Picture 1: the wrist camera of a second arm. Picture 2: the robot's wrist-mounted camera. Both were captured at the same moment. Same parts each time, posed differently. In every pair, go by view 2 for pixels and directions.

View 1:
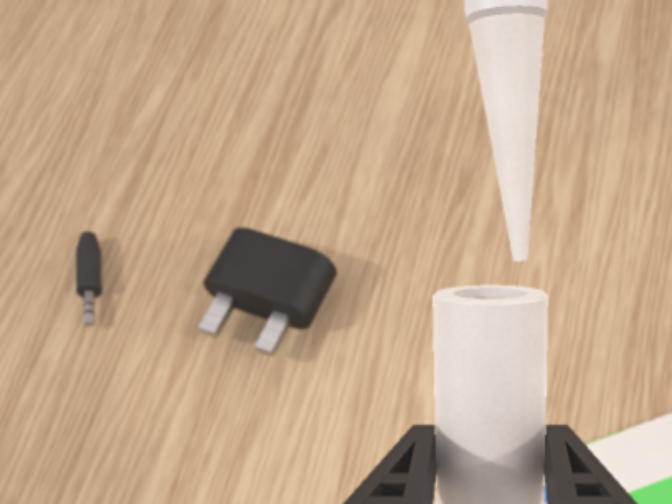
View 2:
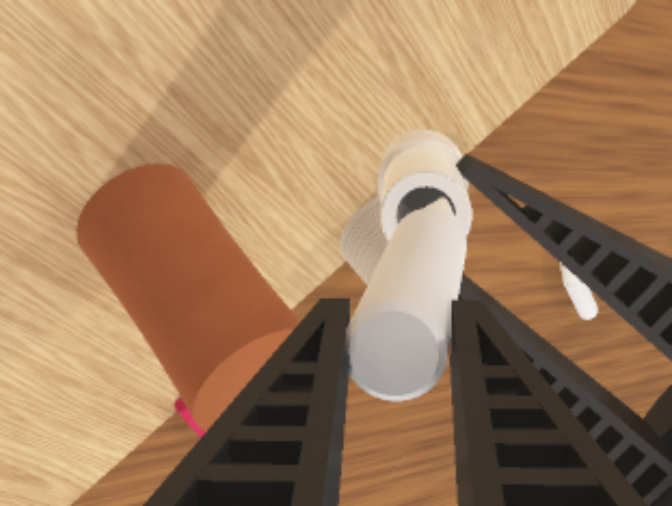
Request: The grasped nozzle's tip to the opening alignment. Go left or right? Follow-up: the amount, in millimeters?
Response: Left, 3.2 mm
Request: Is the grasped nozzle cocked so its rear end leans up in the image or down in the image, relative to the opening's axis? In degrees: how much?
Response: 0°
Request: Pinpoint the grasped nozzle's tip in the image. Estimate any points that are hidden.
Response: [442, 203]
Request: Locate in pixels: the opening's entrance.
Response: [426, 216]

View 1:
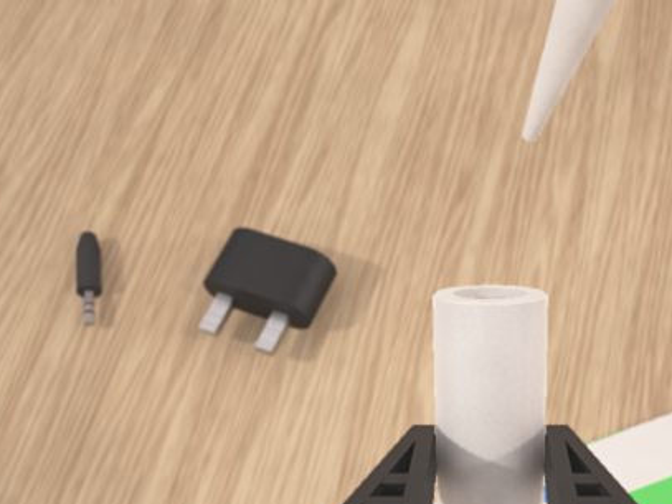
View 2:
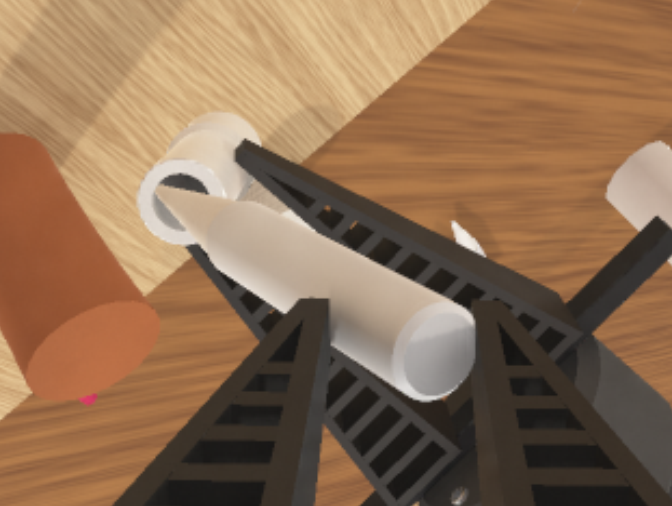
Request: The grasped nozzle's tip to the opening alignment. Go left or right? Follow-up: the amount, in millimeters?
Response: Left, 0.9 mm
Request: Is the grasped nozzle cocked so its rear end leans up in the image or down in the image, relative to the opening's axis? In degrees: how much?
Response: Down, 2°
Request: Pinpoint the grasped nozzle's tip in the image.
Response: [160, 191]
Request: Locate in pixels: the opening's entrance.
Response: [181, 202]
